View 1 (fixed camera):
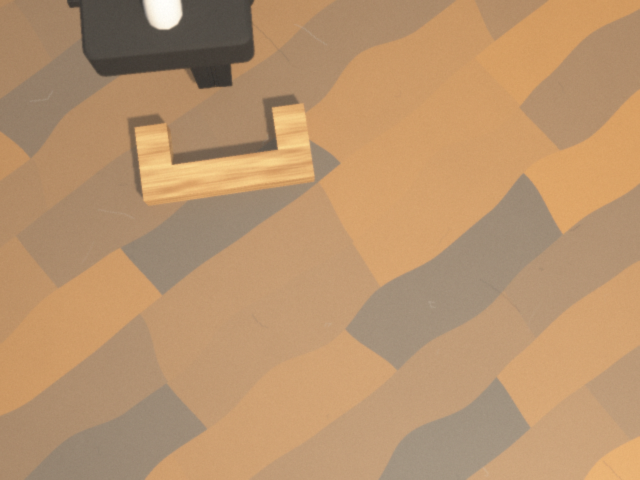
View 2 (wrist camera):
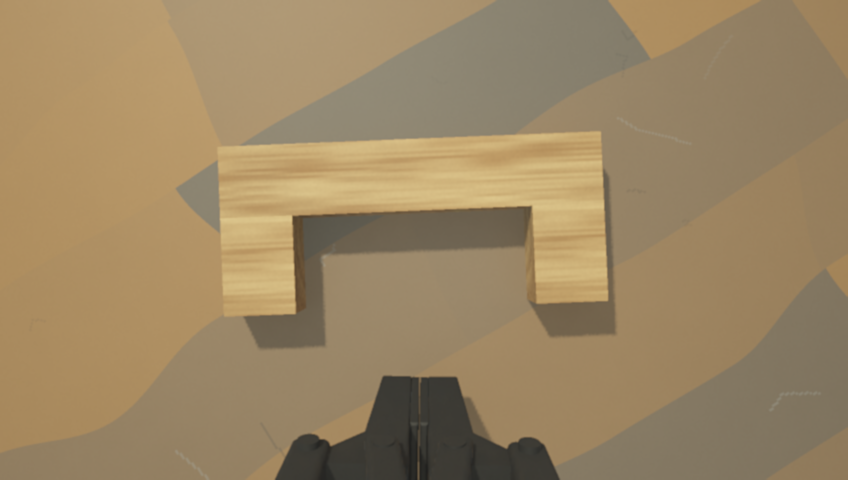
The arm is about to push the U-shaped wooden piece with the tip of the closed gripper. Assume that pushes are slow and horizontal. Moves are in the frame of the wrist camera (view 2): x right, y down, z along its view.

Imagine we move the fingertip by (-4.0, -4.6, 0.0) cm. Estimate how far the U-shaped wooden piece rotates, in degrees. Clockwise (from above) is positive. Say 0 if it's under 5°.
22

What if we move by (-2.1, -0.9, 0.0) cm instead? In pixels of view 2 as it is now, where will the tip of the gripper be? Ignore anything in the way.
(339, 385)

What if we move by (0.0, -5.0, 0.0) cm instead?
(419, 231)

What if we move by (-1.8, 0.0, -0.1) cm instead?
(352, 418)

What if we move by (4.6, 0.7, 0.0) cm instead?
(593, 444)
